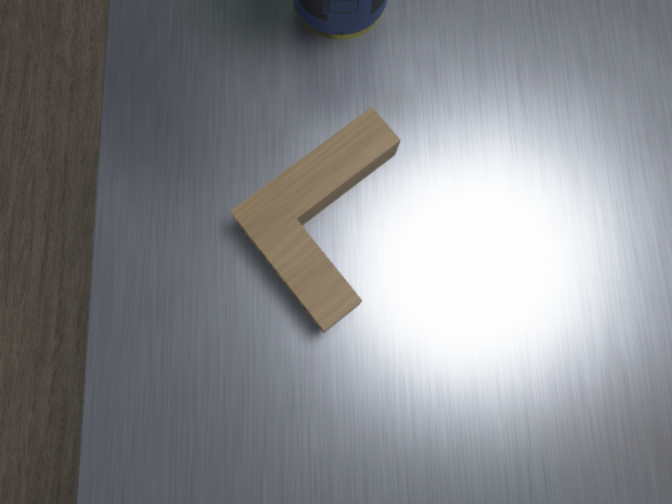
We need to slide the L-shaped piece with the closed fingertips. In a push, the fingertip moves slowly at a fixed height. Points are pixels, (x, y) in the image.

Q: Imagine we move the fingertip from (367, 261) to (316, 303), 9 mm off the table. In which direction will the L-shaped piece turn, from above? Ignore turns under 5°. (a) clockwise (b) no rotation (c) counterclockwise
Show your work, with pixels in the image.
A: In the image, it goes mostly left.
The center of mass is at (314, 215).
The push's line passes below the center of mass.
Pushing left, below the center of mass, turns it clockwise.
Answer: a
